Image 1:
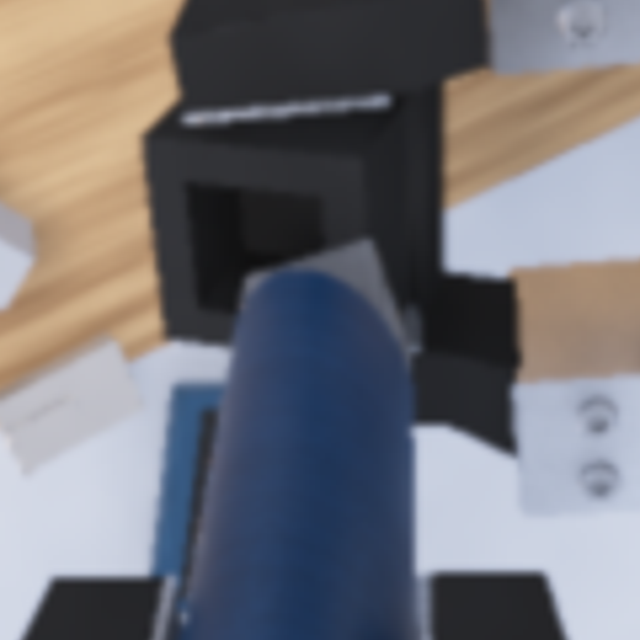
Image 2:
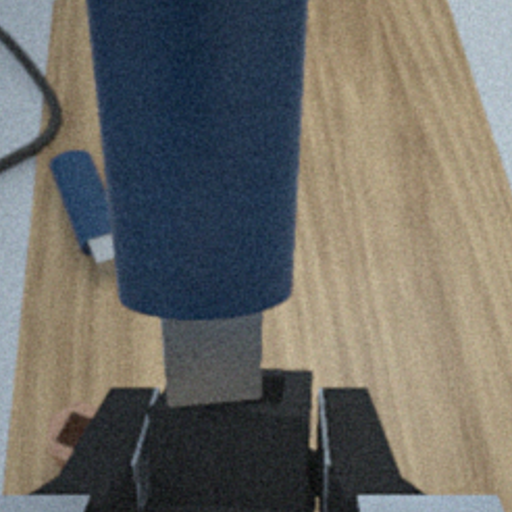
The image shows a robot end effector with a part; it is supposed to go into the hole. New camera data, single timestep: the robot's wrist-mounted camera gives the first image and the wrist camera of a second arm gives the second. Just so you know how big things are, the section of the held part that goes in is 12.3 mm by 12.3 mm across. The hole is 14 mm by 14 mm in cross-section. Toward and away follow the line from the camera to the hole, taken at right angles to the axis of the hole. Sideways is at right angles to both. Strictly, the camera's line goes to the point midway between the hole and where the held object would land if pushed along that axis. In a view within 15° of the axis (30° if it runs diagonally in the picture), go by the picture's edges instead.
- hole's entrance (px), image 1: [257, 255]
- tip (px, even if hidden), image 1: [330, 312]
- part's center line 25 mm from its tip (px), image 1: [319, 449]
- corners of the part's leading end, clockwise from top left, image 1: [250, 276], [368, 240], [407, 346], [293, 379]
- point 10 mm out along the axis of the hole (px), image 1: [219, 303]
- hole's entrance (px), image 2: [238, 387]
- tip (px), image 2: [209, 378]
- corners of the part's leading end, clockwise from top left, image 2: [165, 359], [244, 353], [258, 398], [170, 406]
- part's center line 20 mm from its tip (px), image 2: [206, 244]
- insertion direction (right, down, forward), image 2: [-0.02, 0.96, 0.27]
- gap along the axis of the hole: 4 mm
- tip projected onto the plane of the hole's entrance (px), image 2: [209, 406]
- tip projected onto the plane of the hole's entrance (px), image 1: [343, 291]

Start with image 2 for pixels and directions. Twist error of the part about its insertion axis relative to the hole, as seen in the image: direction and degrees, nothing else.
counterclockwise 17°

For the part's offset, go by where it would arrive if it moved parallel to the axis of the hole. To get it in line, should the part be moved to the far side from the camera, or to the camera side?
To the far side from the camera, 8 mm.

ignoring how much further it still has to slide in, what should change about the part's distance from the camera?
make it farther

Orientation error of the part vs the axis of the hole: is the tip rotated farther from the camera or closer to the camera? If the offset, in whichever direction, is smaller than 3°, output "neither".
farther

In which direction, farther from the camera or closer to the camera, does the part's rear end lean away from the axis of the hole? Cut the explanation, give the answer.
closer

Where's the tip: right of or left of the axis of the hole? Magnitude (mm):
4 mm left

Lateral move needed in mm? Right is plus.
4 mm
